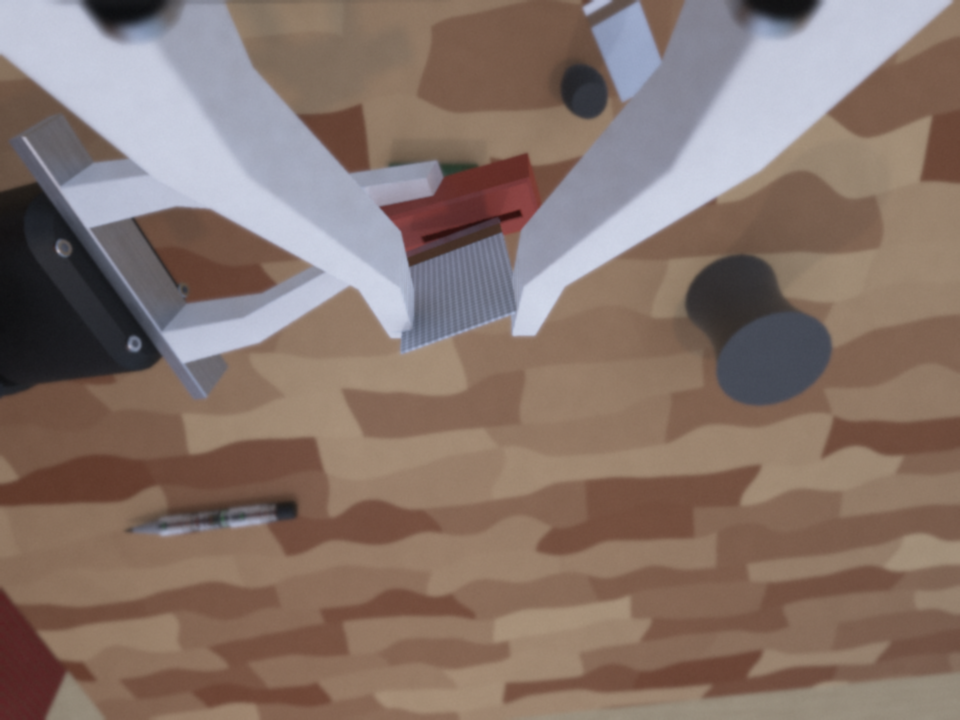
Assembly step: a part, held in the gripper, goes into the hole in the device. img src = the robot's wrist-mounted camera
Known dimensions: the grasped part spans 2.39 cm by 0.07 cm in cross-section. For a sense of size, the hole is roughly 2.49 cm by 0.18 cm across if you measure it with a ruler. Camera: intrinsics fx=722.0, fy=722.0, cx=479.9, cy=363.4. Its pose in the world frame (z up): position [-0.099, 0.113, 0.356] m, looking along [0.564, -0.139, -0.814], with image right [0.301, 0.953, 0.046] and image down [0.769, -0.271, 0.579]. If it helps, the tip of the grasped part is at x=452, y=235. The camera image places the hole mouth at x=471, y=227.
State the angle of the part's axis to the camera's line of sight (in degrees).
21 deg
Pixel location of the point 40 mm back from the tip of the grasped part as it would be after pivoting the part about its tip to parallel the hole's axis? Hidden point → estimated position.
x=439, y=330
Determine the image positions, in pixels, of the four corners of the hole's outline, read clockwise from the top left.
x=421, y=237, x=520, y=210, x=522, y=216, x=423, y=243
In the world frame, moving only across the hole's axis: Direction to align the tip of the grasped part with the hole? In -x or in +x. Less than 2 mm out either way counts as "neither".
neither
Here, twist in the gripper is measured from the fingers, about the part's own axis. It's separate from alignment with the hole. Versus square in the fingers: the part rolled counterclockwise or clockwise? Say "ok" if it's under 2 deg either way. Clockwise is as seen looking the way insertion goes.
Counterclockwise
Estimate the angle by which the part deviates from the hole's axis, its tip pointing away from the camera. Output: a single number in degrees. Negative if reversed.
+7
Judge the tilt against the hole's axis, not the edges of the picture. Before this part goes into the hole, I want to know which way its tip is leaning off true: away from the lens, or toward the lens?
Away from the lens
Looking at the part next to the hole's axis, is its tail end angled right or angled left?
Right
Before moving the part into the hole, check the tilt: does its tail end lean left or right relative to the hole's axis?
Right
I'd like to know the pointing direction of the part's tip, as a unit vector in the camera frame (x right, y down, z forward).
[-0.07, -0.51, 0.86]
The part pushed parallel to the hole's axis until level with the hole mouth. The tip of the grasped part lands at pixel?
x=452, y=232
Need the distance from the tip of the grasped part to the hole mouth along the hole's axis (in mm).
2 mm
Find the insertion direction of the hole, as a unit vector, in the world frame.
[-0.01, 0.08, -1.00]
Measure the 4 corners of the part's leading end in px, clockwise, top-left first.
x=407, y=251, x=496, y=217, x=497, y=219, x=408, y=253
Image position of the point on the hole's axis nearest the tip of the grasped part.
x=470, y=230
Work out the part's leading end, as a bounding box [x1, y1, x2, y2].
[407, 217, 497, 253]
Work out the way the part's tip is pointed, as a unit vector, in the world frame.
[0.07, -0.04, -1.00]
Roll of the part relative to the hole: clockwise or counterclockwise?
Counterclockwise
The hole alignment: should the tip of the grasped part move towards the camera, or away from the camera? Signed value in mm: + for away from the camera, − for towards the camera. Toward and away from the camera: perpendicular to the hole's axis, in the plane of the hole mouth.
-2
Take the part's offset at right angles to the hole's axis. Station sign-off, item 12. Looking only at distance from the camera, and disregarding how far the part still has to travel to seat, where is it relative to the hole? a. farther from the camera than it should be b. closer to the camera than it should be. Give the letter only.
a
